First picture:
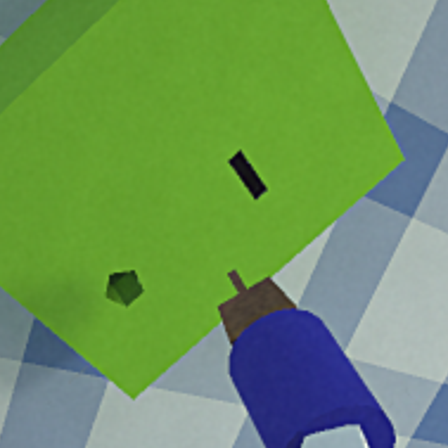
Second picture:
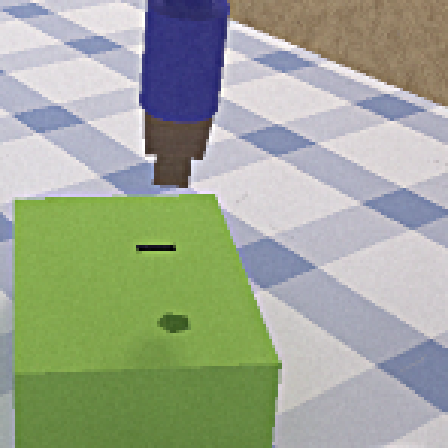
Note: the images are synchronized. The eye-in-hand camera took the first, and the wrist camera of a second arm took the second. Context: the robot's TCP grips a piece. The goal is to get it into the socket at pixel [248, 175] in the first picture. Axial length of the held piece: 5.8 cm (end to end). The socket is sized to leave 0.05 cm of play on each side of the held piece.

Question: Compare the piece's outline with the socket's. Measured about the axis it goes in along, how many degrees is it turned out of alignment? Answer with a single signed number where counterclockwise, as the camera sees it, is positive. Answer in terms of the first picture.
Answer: -9.1 degrees

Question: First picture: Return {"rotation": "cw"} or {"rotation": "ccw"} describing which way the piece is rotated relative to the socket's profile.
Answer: {"rotation": "cw"}

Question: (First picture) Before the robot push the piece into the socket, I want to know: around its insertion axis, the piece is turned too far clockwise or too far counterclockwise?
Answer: Too far clockwise

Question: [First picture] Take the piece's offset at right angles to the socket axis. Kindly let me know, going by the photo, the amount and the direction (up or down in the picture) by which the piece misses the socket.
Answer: Down, 7.2 mm

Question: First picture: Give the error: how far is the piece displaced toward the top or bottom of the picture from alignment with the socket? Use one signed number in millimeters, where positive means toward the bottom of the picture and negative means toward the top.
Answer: +7.2 mm

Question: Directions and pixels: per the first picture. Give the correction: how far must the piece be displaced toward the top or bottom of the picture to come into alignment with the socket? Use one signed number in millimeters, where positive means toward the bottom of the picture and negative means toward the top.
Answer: -7.2 mm

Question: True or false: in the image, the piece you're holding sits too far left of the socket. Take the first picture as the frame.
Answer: True

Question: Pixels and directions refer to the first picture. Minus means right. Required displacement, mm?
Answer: -10.9 mm

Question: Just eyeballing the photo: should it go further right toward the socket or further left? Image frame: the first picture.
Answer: It should go further right.

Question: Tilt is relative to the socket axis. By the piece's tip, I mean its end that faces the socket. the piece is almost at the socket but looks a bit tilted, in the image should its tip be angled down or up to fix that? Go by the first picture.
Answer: its tip should be angled down.

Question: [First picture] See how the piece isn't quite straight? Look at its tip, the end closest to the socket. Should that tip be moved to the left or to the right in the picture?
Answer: Left

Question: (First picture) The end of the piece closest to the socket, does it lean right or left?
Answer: It leans right.

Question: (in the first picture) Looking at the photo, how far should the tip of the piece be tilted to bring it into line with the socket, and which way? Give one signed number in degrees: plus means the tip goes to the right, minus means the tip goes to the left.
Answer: -4.4°
